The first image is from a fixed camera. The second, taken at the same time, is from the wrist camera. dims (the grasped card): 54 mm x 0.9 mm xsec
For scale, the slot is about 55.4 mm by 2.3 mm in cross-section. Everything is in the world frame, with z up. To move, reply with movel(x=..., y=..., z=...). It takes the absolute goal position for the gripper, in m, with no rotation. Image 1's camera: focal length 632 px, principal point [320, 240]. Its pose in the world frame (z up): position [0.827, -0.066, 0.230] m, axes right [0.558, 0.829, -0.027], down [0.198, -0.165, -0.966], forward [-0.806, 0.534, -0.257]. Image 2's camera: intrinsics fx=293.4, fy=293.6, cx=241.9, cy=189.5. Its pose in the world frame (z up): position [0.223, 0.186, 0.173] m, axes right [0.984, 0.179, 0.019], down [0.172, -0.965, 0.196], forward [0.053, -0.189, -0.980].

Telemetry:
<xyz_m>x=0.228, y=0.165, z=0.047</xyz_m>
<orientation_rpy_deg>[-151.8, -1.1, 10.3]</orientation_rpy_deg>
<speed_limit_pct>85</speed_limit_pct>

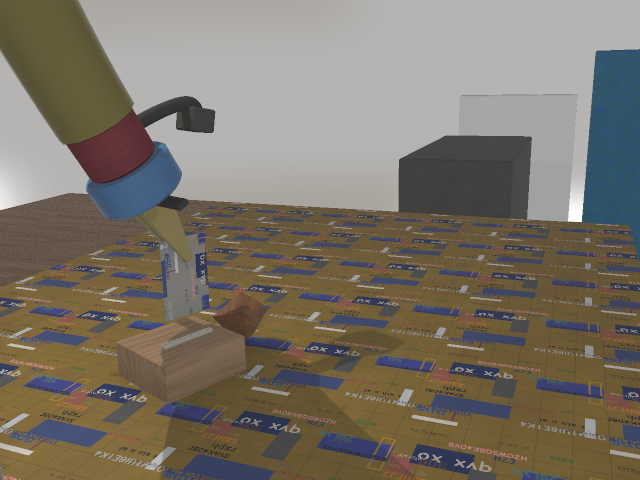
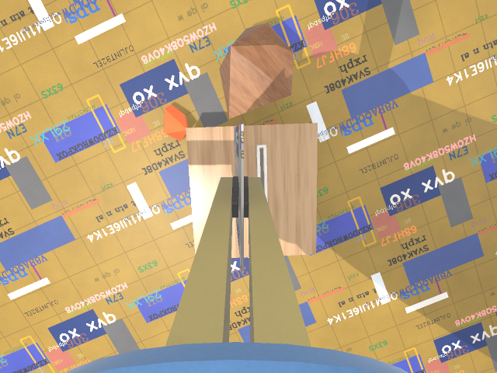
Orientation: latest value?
[-151.8, -1.1, 10.3]
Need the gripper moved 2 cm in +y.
movel(x=0.228, y=0.185, z=0.047)
